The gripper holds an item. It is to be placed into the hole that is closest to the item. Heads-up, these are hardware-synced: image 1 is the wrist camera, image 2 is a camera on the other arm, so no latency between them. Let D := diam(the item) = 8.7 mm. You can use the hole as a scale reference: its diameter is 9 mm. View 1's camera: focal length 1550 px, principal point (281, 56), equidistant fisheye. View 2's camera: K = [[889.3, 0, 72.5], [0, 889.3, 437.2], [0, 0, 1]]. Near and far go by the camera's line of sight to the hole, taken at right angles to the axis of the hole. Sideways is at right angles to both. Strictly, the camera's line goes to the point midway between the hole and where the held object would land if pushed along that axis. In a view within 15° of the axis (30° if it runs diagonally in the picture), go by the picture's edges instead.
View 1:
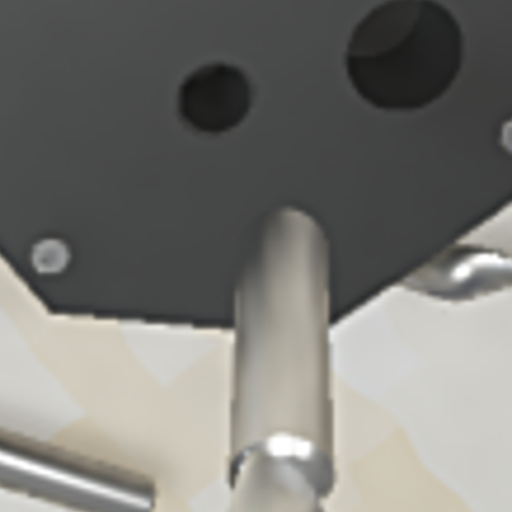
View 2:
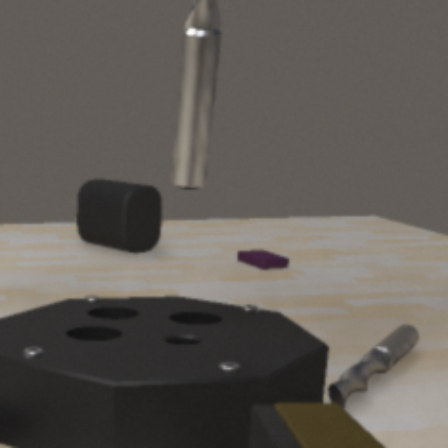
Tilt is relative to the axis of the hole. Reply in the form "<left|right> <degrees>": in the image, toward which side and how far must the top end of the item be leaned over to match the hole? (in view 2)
left 2
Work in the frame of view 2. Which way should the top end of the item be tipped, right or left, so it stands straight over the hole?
It should be tipped left.
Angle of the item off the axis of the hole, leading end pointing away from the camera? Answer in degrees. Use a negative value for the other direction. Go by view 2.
12
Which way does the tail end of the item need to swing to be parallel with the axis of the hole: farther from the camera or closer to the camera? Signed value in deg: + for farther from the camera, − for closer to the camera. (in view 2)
12
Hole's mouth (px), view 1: (217, 101)
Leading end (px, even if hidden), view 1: (281, 240)
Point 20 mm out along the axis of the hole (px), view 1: (245, 168)
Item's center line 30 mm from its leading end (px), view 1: (281, 437)
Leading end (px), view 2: (188, 184)
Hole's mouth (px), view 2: (183, 339)
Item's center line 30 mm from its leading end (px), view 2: (200, 55)
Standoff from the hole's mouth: 39.4 mm
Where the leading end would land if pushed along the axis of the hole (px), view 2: (181, 339)
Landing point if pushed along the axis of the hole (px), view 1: (219, 96)
